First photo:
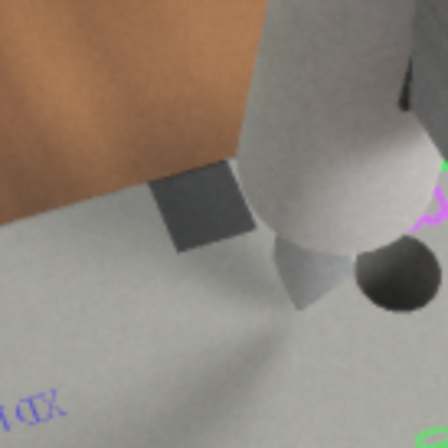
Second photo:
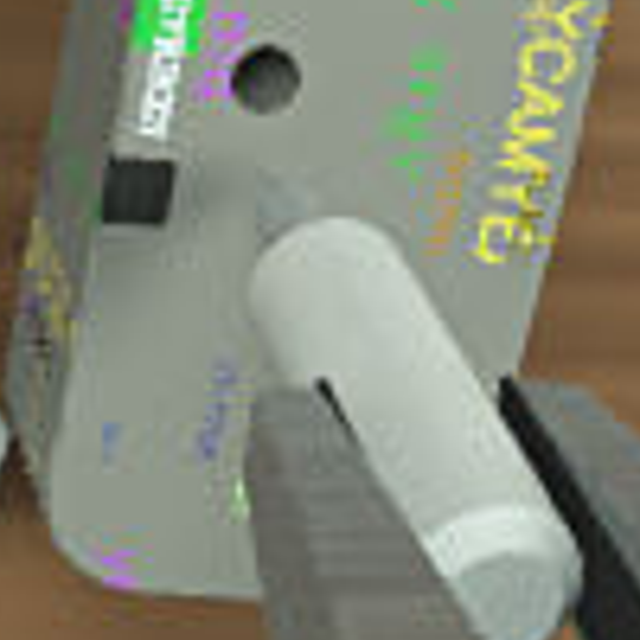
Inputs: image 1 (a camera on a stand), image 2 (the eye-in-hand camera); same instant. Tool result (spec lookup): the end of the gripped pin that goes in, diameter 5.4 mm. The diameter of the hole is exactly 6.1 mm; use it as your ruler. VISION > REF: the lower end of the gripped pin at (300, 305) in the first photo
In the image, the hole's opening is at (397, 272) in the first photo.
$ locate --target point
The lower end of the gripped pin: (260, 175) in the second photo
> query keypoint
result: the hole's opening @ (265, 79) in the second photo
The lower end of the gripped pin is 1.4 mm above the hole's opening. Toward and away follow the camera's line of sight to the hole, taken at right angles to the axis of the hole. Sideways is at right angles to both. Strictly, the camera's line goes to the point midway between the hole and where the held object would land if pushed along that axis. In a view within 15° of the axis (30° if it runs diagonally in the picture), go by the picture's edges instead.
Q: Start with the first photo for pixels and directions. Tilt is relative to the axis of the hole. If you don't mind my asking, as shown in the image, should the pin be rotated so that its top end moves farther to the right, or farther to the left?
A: Its top end should move 2.3° farther to the right.
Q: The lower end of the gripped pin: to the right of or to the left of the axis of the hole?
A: left
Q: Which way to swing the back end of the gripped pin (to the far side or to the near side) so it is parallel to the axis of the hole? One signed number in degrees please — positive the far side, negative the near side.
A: +1.4
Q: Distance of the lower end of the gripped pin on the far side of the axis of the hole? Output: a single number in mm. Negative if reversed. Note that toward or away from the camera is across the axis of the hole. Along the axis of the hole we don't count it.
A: -5.9
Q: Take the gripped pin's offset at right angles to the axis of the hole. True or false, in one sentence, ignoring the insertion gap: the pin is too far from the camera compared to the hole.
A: False, it is not too far from the camera.
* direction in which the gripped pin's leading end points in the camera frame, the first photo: [0.02, 0.48, 0.88]
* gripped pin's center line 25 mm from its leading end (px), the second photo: (338, 313)
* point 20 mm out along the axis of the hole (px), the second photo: (332, 169)
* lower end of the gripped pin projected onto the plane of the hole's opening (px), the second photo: (256, 169)
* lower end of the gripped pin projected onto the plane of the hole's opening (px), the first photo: (297, 314)
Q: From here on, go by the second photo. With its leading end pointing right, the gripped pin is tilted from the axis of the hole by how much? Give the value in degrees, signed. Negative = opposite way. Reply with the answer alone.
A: +0.7
